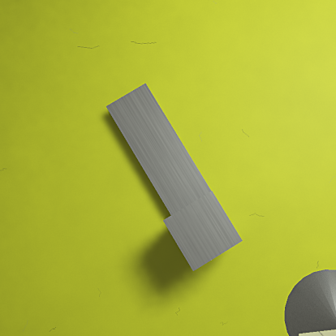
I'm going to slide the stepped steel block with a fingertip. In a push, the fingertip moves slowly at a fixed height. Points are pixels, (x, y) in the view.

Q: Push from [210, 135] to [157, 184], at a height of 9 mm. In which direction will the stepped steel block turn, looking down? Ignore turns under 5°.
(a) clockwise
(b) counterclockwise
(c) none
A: b
